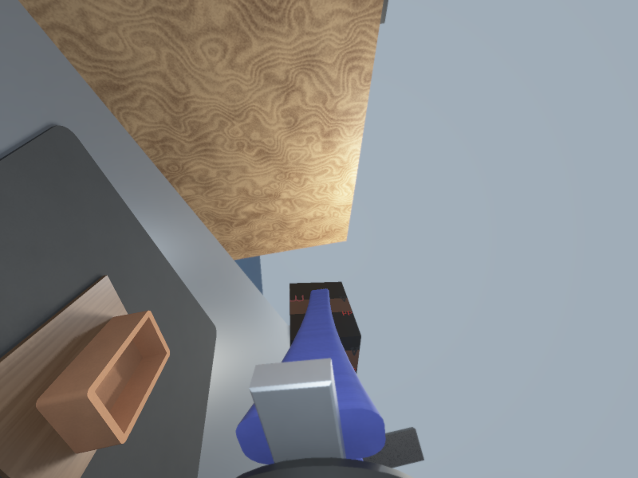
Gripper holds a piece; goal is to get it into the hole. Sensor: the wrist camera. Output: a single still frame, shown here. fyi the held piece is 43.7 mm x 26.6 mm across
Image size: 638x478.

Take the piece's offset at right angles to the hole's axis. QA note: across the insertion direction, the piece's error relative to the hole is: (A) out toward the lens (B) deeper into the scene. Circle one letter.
A
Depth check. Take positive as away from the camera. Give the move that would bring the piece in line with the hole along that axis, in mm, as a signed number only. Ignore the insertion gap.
+4.2
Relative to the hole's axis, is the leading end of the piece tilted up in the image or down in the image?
up
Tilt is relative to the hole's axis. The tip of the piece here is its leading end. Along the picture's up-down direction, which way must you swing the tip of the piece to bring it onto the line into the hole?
Downward
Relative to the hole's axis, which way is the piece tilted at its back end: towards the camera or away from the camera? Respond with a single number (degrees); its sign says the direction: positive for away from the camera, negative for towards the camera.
6
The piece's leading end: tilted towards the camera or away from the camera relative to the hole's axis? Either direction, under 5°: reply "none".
towards
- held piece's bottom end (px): (289, 329)
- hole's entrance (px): (138, 368)
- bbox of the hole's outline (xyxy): [94, 316, 166, 434]
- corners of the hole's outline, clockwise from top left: (148, 316), (166, 353), (124, 434), (94, 391)
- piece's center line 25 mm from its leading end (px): (338, 326)
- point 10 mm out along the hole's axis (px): (159, 364)
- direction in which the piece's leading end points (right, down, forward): [-0.99, 0.00, -0.14]
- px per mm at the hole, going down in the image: 2.2
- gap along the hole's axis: 76.2 mm
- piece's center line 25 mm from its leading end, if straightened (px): (338, 319)
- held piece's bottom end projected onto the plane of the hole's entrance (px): (132, 359)
